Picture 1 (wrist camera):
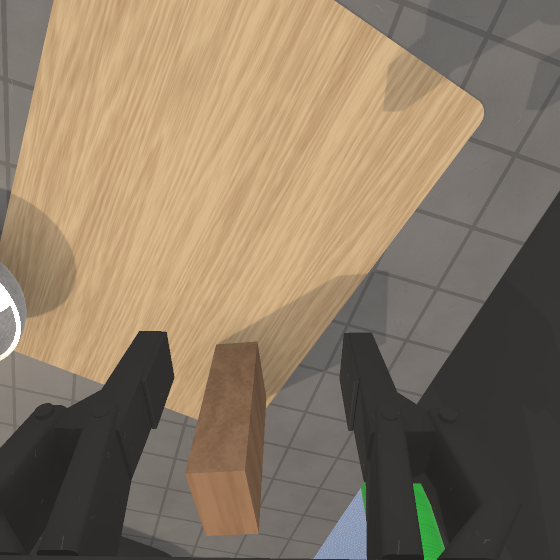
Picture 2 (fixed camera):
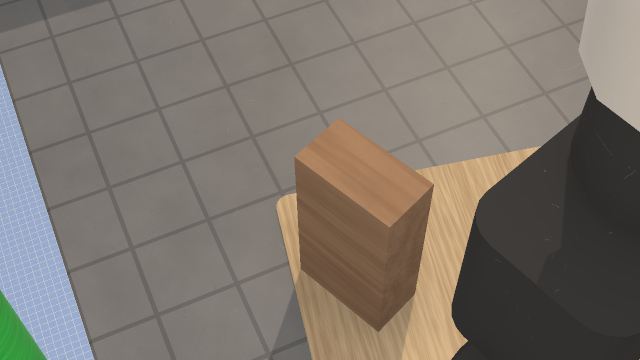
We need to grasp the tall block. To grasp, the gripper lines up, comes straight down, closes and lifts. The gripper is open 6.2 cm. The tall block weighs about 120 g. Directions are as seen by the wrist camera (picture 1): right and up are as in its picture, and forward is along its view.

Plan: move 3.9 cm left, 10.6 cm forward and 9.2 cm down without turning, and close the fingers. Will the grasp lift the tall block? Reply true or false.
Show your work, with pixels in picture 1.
Open fingertips: (155, 467) and (252, 468)
Their height above the table: 8.0 cm
Way in: a finger hits the tall block at (249, 501).
Answer: false

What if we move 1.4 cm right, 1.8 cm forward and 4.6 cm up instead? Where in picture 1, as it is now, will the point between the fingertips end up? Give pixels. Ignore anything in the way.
(293, 235)

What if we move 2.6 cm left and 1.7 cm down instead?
(184, 402)

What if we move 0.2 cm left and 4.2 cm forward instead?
(257, 338)

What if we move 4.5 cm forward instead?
(261, 337)
